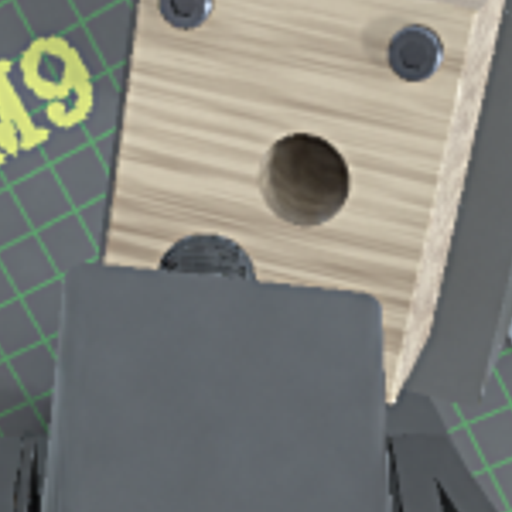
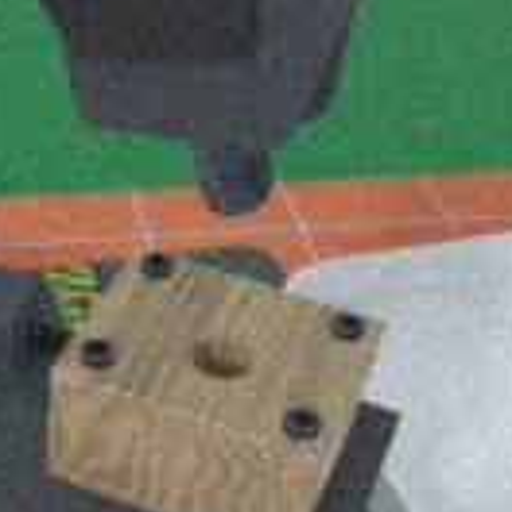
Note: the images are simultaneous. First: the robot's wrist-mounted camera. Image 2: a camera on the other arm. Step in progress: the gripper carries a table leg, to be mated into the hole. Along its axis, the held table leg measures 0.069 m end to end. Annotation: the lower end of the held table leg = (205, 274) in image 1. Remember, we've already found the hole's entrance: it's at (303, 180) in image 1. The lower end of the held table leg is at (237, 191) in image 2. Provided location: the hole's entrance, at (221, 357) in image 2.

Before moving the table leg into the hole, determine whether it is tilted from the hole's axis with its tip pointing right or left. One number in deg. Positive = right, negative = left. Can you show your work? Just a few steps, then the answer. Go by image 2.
Tip at (237, 191)
20 mm back along its center line: (219, 76)
If it were straight, that would be at (264, 52)
The difference has a component of 39.1 px left
At about 7.91 px/mm, that's 39.1 / 7.91 = 4.9 mm
Its back end leans asin(4.9 / 20) = 14° that way, so its tip points right
=> +14

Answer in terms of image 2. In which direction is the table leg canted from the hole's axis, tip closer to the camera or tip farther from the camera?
farther

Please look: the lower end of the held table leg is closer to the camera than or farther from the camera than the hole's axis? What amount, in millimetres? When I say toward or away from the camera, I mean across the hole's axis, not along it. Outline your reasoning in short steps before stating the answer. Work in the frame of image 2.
Image 2: tip at (237, 191), hole at (221, 357)
Image 1: tip at (205, 274), hole at (303, 180)
Let g be the gap along the axis, d the offset away from image 2's camera, and s the offset to the right in image 2
s ≈ -2.5 mm
In image 2 it looks 23.1 mm out along the axis: 0.76 g + 0.65 d + 0.01 s = 23.1
In image 1 it looks -0.9 mm across the axis (right is positive): -0.72 d - 0.69 s = -0.9
Solving: g = 27.3 mm, d = 3.6 mm
=> farther, 3.6 mm

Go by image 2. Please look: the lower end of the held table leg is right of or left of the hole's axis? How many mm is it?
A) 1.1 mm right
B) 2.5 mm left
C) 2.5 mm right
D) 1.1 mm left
B
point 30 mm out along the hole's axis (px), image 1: (232, 258)
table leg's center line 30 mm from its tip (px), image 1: (207, 454)
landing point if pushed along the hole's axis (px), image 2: (209, 340)
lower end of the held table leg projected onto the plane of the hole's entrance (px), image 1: (273, 201)
